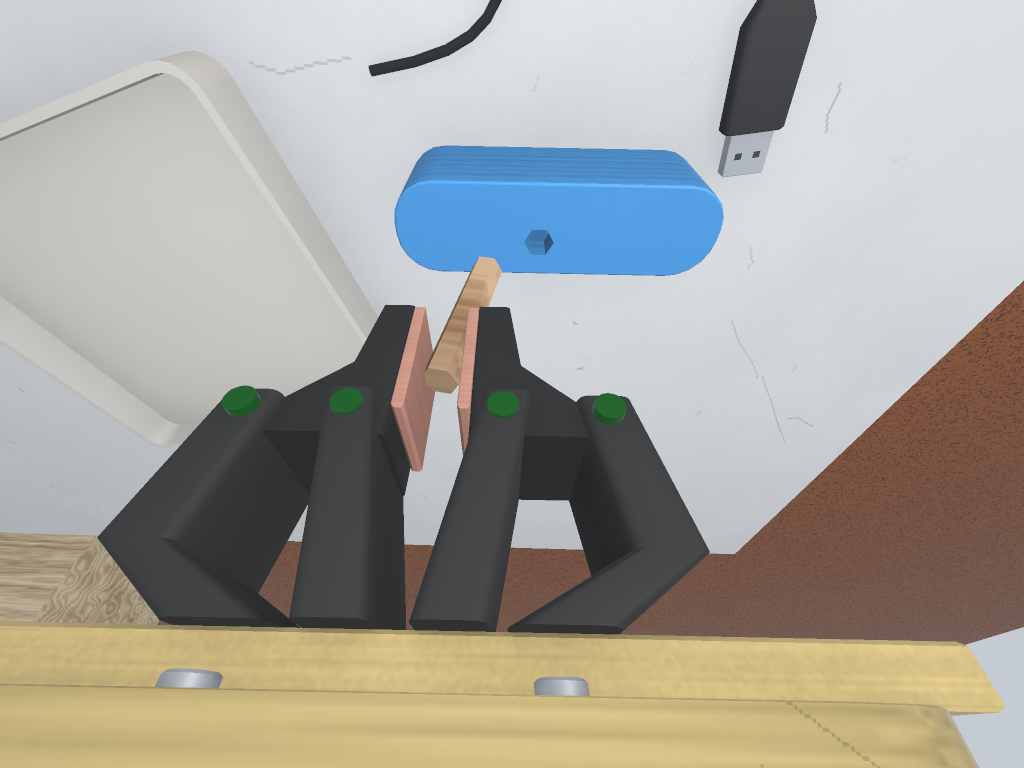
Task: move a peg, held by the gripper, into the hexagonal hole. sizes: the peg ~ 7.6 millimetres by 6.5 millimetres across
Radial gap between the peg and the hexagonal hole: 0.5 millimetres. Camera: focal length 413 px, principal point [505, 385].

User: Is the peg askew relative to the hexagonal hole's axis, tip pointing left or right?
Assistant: Right
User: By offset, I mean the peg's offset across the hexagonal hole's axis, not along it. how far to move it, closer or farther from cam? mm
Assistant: farther, 4.3 mm
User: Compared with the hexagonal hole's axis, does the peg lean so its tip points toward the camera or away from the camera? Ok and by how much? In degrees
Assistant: 3.5° toward
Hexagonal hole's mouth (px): [538, 242]
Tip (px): [487, 269]
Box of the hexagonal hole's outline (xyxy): [524, 230, 553, 254]
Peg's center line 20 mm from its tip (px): [465, 321]
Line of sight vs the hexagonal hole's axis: 26.7°
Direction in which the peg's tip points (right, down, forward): [0.21, -0.74, 0.64]
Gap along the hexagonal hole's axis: 22.1 mm
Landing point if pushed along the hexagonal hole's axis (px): [490, 229]
